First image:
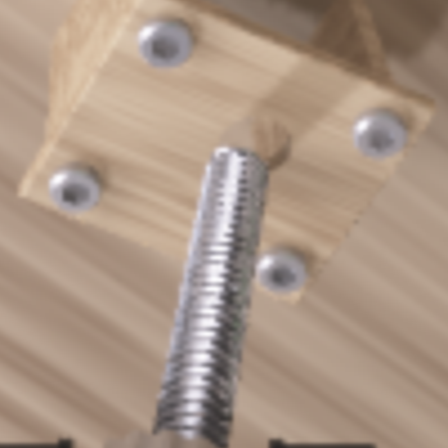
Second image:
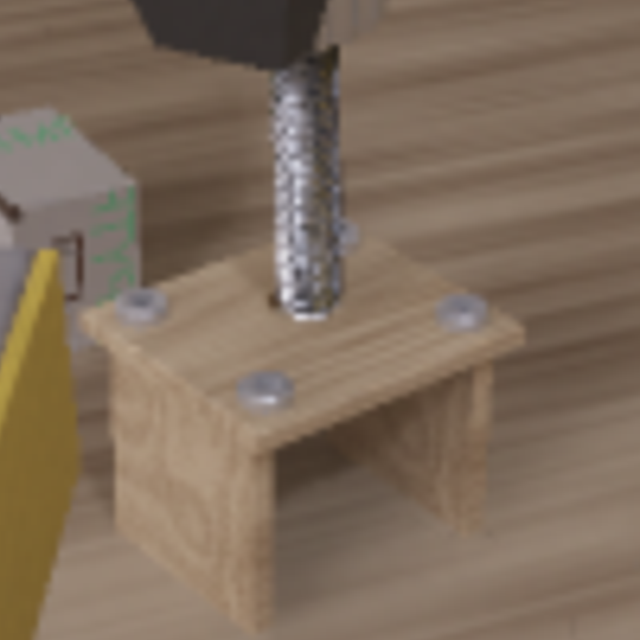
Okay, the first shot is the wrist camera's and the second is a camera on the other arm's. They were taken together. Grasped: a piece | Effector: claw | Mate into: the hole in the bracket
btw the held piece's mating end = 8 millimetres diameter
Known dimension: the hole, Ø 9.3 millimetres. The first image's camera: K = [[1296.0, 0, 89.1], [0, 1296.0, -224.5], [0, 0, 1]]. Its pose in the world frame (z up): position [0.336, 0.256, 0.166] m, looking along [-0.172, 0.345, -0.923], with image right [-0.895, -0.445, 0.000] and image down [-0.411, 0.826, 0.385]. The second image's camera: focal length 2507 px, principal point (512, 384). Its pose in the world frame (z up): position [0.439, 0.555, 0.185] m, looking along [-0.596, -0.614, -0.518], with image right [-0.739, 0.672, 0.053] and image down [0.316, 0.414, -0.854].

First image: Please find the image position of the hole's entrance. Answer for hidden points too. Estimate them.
(255, 145)
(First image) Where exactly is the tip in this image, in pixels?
(238, 168)
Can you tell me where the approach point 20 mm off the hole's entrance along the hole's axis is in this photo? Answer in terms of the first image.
(276, 260)
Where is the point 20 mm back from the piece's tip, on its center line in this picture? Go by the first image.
(216, 292)
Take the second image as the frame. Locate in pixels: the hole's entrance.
(304, 301)
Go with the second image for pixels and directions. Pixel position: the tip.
(311, 299)
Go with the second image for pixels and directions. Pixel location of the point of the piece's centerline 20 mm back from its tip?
(307, 174)
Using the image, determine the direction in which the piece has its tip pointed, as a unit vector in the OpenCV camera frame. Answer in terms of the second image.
[-0.04, 0.71, 0.71]
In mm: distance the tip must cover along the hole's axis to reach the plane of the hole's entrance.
2 mm
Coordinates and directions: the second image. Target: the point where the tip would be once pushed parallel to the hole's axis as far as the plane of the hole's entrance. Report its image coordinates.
(311, 312)
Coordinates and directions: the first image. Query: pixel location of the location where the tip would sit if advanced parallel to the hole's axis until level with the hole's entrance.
(237, 158)
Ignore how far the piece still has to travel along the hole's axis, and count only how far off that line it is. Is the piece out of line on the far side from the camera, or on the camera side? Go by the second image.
On the camera side, 3 mm.
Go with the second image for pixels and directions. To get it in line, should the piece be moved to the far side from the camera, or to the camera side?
To the far side from the camera, 3 mm.
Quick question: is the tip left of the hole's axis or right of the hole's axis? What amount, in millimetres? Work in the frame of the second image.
right, 1 mm
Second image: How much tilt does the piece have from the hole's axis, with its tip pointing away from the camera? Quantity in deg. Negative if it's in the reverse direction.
14
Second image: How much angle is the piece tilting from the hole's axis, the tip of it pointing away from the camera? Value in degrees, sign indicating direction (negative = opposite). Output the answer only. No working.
14
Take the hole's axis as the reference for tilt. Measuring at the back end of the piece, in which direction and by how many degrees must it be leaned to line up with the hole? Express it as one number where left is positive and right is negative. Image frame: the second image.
-2°
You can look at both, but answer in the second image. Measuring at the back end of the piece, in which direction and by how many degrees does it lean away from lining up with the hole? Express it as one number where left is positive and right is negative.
+2°
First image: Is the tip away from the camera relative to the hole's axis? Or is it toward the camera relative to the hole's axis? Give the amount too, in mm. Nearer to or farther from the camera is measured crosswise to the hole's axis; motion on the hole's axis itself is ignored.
away, 2 mm
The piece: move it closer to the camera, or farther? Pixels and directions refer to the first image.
Closer
